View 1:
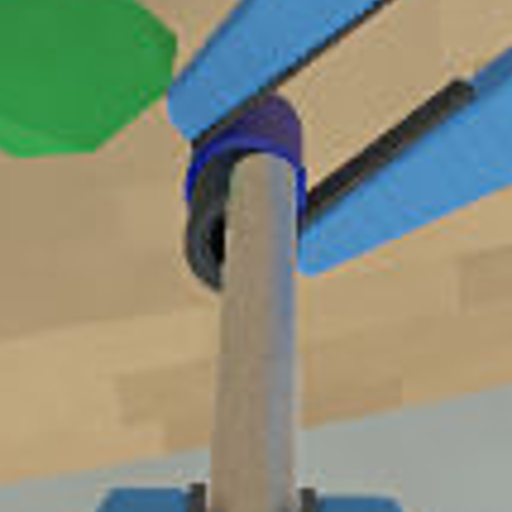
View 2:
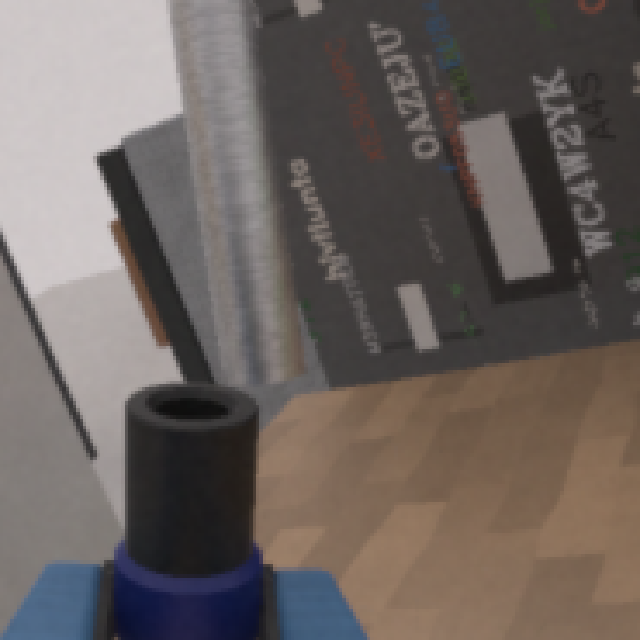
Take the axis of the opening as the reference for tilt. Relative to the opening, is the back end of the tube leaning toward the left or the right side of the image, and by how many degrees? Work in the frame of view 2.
Toward the left side, 10.8 degrees
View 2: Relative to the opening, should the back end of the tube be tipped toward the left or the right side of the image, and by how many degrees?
Toward the right side, 10.8 degrees
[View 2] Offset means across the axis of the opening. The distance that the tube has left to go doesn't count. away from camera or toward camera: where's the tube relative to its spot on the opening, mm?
toward camera, 10.5 mm
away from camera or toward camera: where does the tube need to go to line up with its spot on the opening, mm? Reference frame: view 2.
away from camera, 10.5 mm
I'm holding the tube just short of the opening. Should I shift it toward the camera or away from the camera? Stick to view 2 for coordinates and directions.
I should shift it away from the camera.
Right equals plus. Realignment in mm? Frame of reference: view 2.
-8.9 mm
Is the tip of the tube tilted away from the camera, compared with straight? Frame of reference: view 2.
No
